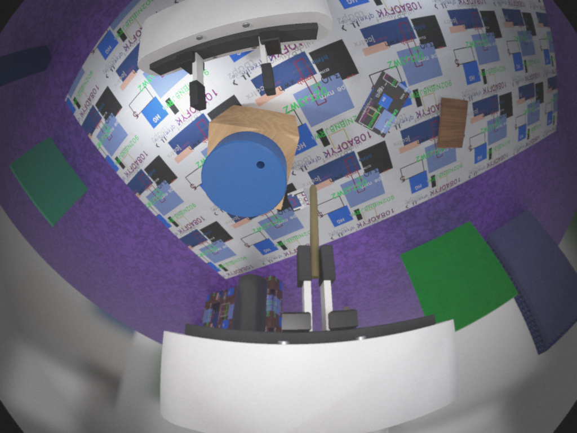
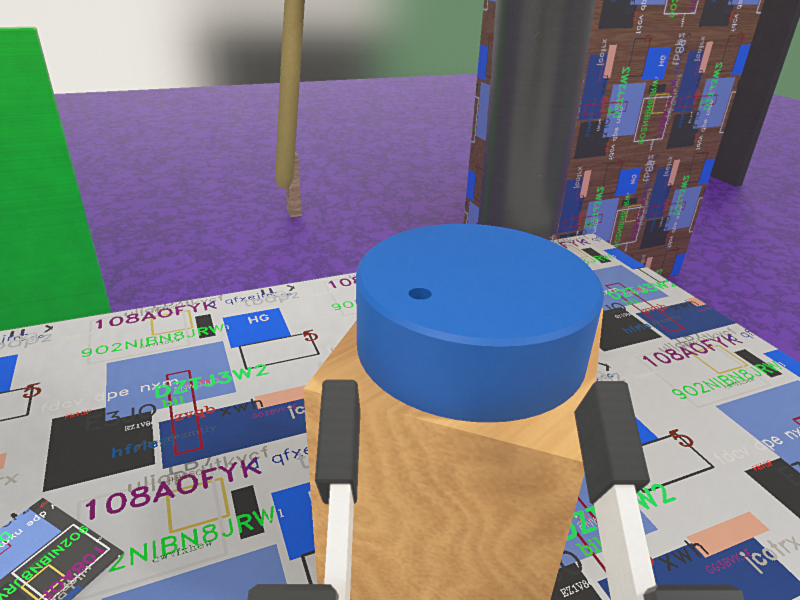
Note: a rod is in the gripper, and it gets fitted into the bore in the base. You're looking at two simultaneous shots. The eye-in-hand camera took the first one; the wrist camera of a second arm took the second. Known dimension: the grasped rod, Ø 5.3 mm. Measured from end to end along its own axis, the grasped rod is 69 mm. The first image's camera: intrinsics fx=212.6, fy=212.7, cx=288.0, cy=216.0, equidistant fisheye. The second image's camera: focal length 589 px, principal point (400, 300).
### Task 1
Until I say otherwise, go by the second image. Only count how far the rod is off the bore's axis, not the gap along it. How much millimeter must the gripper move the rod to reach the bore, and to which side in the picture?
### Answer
40 mm to the right

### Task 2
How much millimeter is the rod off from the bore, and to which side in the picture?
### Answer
40 mm to the left

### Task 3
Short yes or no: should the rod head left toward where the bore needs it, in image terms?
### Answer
No

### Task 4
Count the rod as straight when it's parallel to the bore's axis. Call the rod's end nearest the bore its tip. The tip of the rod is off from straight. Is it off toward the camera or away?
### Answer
toward

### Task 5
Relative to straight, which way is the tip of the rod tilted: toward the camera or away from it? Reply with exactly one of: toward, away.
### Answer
toward

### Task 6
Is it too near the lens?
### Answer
No

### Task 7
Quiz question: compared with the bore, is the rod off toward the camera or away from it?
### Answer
Away from it

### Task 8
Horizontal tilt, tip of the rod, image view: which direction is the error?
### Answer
Left

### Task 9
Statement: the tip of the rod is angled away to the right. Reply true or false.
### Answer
false

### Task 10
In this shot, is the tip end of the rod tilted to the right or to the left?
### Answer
It's tilted to the left.
